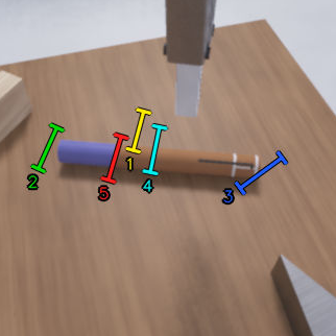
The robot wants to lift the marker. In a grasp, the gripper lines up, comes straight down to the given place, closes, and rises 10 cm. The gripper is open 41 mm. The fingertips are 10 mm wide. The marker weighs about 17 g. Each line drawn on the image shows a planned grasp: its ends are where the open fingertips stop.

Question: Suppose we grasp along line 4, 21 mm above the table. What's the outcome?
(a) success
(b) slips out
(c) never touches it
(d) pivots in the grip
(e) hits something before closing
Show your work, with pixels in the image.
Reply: Open fingertips: [150, 172] and [159, 127]
Way in: clear.
Between the pads: nothing. They close 5 mm short of it.
Answer: c
